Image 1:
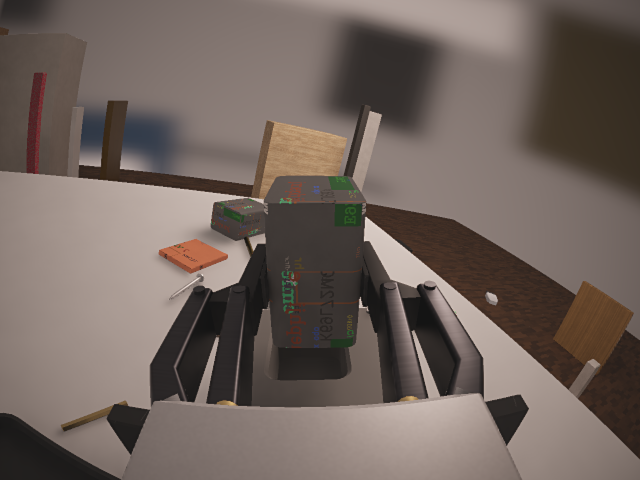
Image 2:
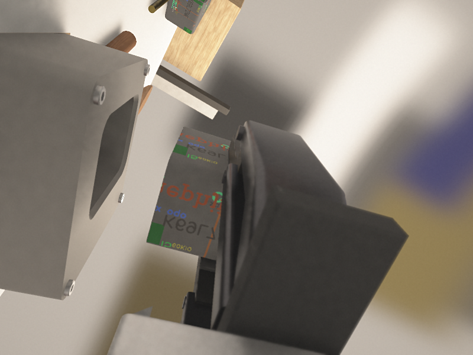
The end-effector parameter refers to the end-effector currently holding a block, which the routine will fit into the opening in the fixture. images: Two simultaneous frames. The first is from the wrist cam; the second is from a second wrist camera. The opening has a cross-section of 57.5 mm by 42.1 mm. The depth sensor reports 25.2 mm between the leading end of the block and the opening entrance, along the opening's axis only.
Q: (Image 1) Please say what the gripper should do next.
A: Shift the block 4 mm left and 8 mm farther from the camera. Then guide it straight in.

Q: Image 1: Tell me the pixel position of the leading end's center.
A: (313,314)

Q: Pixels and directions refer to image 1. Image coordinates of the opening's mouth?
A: (307,343)

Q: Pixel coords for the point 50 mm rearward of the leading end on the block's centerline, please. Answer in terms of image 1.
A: (314,223)

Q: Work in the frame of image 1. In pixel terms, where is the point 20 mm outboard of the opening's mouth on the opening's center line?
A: (306,314)

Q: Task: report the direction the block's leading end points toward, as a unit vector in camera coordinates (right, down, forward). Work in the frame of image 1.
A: [-0.01, 0.93, 0.37]

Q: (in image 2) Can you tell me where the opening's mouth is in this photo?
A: (117,150)

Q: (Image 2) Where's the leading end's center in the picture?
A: (167,178)

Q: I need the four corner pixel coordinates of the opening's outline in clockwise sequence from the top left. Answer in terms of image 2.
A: (105,122), (139,95), (124,168), (89,220)

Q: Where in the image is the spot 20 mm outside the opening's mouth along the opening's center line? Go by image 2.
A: (160,161)

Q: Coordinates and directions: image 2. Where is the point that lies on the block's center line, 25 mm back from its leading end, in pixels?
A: (219,193)

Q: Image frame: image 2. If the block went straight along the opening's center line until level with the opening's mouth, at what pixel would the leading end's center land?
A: (110,164)

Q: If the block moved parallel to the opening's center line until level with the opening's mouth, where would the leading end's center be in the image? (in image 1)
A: (314,351)

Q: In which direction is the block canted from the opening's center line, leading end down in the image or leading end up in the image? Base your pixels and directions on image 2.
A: Up

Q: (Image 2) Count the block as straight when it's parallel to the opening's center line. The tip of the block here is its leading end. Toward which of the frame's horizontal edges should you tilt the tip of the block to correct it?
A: Toward the bottom edge
